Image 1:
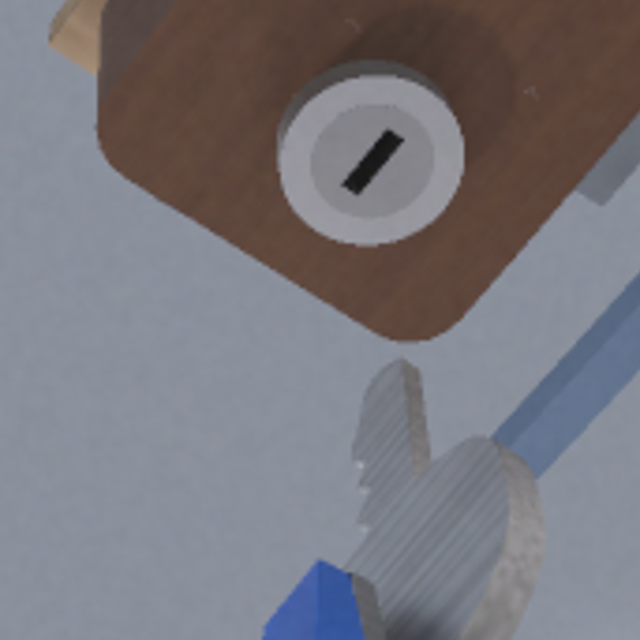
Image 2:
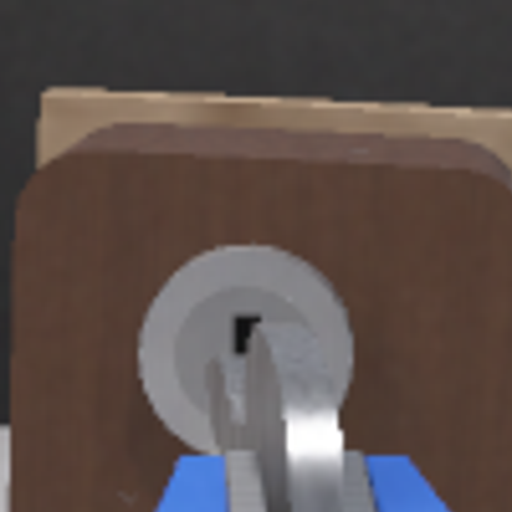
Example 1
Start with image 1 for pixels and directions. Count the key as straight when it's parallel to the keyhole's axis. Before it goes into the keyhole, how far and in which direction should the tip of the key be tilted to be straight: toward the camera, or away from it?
10° toward the camera
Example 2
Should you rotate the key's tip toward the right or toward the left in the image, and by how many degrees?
Toward the left, 3°
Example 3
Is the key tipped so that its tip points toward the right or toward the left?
Its tip points toward the right.
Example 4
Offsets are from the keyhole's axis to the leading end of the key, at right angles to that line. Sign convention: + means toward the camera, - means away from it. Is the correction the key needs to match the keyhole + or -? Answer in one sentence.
The correction is +.
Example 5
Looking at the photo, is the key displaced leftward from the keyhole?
Yes
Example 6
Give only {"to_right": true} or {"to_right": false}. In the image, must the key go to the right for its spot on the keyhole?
{"to_right": true}
